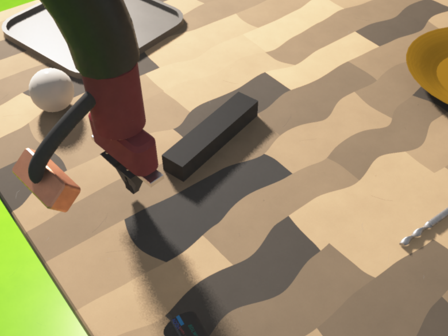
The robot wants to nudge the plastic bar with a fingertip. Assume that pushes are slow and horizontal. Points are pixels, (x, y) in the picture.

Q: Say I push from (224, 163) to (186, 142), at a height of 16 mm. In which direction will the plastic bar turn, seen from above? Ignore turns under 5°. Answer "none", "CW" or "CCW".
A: CW
